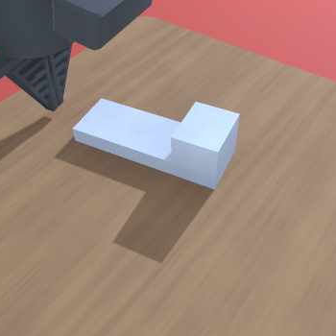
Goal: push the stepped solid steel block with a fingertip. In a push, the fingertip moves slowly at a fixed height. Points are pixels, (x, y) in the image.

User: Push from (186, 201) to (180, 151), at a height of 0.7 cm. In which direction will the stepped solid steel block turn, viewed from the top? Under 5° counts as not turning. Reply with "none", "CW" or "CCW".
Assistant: CCW
